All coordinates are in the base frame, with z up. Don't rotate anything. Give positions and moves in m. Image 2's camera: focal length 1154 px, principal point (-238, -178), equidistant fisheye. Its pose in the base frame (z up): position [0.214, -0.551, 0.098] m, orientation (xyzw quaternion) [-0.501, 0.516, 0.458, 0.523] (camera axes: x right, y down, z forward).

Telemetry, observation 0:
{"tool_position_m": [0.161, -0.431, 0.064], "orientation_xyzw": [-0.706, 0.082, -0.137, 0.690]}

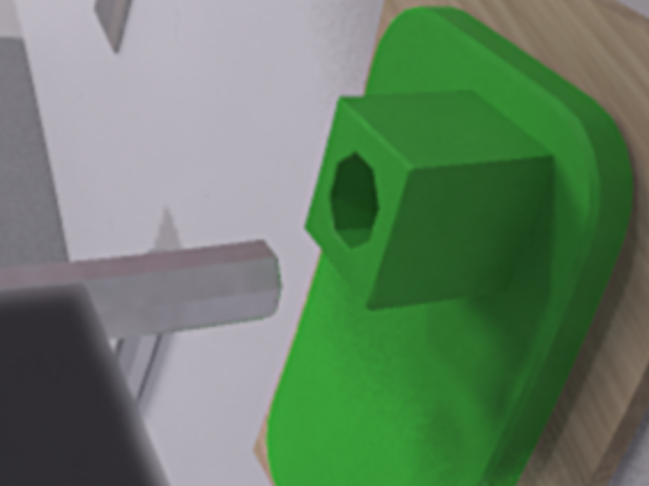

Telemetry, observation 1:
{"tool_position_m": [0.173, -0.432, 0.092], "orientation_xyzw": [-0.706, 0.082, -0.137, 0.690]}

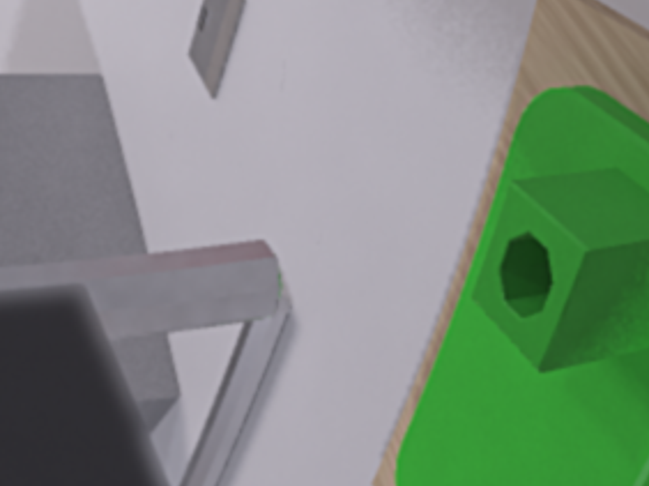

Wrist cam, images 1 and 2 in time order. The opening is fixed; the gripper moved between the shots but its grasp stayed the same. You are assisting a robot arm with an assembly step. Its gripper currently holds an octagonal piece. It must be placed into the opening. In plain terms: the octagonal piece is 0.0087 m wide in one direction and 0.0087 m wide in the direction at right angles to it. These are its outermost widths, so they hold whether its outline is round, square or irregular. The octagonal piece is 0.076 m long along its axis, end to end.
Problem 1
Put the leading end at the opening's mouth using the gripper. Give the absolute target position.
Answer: [0.171, -0.435, 0.056]
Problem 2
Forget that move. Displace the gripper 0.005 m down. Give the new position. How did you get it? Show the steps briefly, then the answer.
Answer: Now at [0.173, -0.432, 0.092]
Move by [0.000, 0.000, -0.005]
x: 0.173 + 0.000 = 0.173
y: -0.432 + 0.000 = -0.432
z: 0.092 - 0.005 = 0.087
Answer: [0.173, -0.432, 0.087]
